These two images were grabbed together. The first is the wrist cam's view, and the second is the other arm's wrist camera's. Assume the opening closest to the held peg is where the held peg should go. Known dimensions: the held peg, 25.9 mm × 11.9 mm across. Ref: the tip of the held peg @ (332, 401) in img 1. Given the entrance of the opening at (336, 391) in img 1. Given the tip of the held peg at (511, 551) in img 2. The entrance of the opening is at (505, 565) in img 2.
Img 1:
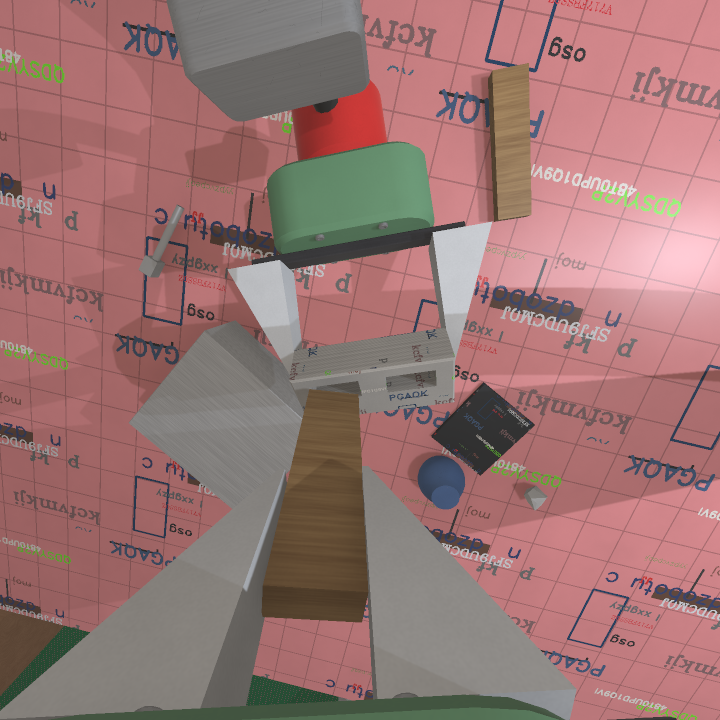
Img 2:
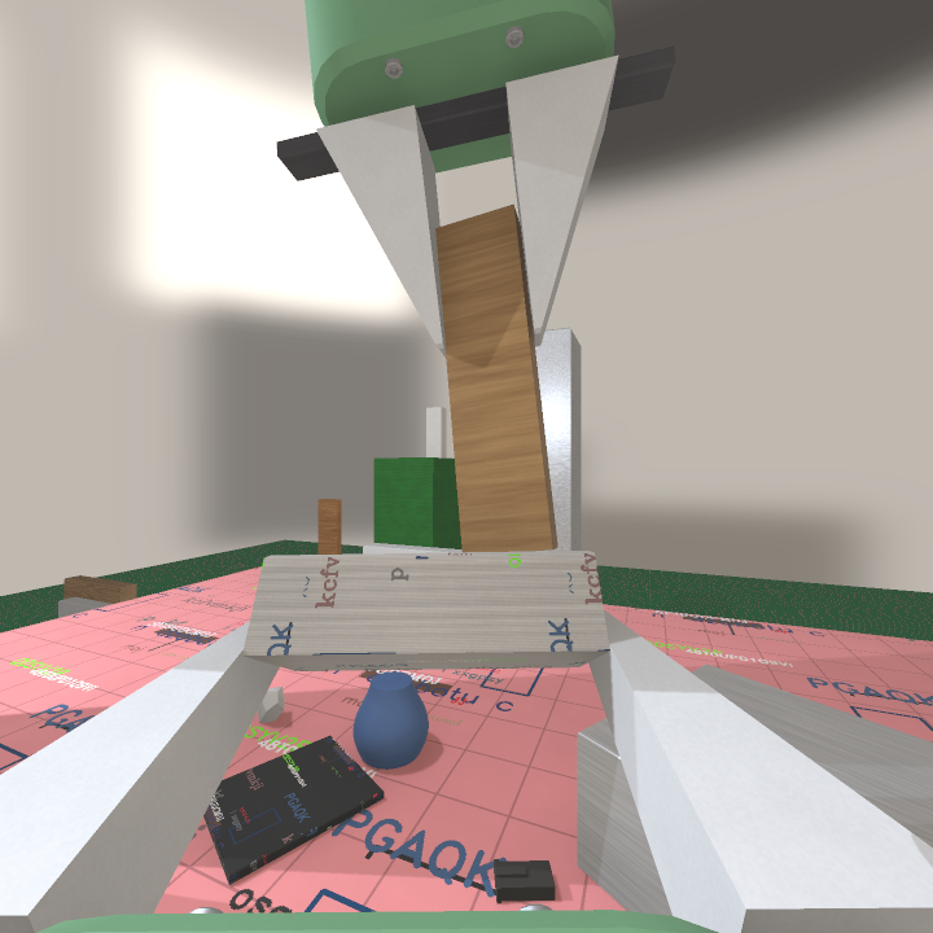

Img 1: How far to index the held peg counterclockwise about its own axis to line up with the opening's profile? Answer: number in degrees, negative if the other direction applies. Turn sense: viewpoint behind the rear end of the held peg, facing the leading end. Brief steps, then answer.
Across its leading end, its midline runs from (308, 399) to (357, 404)
Matched to the opening, that would run from (309, 405) to (356, 397)
So it's rolled about 18° clockwise
Answer: 18

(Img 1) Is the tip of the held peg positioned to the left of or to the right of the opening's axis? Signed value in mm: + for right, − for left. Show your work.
Leading end at (332, 401), opening at (336, 391)
Gap along the axis ≈ 4.6 mm
Pushed straight in, it lands at (333, 394)
Its miss has a component of 2.8 px left
Scale that way ≈ 1.86 px/mm
Offset = 2.8 / 1.86 = 1.5 mm
Answer: -1.5

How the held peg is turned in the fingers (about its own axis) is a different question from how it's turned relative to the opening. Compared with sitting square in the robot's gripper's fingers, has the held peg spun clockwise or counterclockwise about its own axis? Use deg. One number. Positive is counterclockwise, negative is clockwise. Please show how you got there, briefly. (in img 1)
Across its leading end, its midline runs from (308, 399) to (357, 404)
Square in the fingers, that would run from (308, 402) to (357, 400)
So it's rolled about 9° clockwise
Answer: -9

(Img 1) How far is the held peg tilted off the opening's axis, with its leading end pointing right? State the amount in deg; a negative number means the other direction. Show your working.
Leading end at (332, 401)
50 mm back along its center line: (327, 463)
If it were straight, that would be at (329, 493)
The difference has a component of 2.8 px left
At about 2.44 px/mm, that's 2.8 / 2.44 = 1.1 mm
Its rear end leans asin(1.1 / 50) = 1° that way, so its leading end points right
Answer: 1

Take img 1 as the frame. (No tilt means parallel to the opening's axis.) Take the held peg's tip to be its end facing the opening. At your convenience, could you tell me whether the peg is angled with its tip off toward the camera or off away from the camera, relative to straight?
Away

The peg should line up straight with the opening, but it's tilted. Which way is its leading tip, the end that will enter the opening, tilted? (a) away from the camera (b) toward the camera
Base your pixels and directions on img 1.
a

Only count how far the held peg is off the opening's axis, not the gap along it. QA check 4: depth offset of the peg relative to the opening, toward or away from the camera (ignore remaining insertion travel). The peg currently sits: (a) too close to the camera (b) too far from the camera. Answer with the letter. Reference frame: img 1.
b

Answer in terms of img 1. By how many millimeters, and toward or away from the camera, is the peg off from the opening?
2.5 mm away from the camera.
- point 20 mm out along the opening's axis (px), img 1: (335, 422)
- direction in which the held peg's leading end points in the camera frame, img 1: [-0.03, -0.38, 0.93]
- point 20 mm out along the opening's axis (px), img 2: (501, 501)
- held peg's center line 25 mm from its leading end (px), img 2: (502, 467)
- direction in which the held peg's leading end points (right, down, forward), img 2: [0.09, 0.99, -0.15]
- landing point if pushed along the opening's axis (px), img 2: (512, 567)

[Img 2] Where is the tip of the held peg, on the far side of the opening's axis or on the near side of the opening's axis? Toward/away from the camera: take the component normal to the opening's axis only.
far side

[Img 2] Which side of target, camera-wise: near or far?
Far.
